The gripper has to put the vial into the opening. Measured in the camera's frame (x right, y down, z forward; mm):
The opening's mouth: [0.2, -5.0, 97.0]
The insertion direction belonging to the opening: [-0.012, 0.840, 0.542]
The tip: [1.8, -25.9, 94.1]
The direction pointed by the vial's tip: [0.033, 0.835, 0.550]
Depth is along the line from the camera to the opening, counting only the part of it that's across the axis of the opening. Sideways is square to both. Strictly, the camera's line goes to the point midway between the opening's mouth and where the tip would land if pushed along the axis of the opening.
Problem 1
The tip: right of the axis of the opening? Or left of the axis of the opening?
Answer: right

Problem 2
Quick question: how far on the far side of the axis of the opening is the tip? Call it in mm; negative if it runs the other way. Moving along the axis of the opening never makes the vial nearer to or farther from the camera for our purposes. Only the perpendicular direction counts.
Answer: 8.9

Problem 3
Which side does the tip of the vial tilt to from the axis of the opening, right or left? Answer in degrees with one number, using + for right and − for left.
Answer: 3

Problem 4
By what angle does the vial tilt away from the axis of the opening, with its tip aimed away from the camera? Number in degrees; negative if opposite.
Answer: 1
